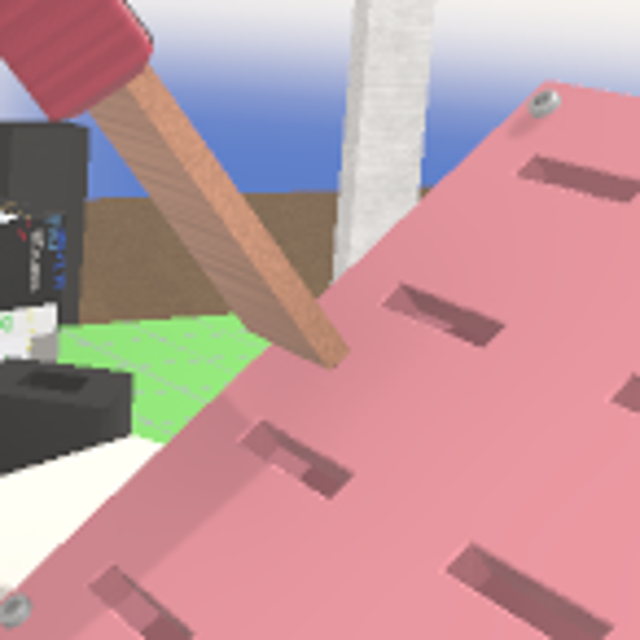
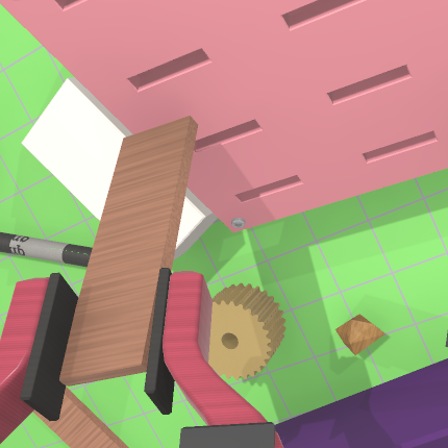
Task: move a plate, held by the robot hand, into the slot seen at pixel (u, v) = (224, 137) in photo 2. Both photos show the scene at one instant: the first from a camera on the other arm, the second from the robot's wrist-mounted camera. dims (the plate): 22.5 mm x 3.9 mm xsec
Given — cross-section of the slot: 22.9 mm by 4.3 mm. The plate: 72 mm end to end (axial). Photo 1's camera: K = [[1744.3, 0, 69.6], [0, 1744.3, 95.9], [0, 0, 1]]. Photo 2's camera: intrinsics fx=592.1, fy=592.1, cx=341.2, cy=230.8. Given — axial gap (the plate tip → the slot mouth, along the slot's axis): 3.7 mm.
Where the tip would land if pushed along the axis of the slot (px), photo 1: (312, 361)
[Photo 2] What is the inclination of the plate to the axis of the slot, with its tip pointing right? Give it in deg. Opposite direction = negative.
2
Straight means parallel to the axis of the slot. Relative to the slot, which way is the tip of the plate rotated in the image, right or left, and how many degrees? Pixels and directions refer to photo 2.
Right, 2 degrees
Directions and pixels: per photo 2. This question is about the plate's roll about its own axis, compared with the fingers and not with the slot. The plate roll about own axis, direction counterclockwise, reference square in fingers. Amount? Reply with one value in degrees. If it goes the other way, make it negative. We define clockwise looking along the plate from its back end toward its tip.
23
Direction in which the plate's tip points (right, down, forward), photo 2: [-0.01, -0.82, 0.58]
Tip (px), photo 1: (298, 341)
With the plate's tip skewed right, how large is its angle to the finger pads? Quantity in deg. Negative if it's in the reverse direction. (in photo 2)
3
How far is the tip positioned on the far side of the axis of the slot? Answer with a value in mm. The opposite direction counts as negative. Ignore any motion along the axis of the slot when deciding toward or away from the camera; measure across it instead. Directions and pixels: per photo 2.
-2.1
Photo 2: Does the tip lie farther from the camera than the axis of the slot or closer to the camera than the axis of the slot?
Closer
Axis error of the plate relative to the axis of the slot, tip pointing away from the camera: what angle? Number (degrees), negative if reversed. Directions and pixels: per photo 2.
-1
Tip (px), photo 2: (160, 130)
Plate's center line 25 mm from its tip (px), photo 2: (144, 200)
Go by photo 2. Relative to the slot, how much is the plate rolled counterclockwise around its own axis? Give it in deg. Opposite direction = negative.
0
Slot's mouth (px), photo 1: (292, 456)
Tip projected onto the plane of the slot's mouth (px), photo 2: (162, 121)
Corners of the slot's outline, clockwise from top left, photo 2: (187, 144), (254, 120), (262, 129), (195, 153)
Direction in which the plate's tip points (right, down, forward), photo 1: [0.56, 0.77, 0.31]
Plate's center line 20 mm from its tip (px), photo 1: (218, 230)
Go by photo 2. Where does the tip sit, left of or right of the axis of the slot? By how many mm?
17.9 mm left
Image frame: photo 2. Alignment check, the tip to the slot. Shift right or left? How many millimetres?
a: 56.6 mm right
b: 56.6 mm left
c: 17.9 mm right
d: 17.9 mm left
c
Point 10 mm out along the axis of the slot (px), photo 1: (251, 401)
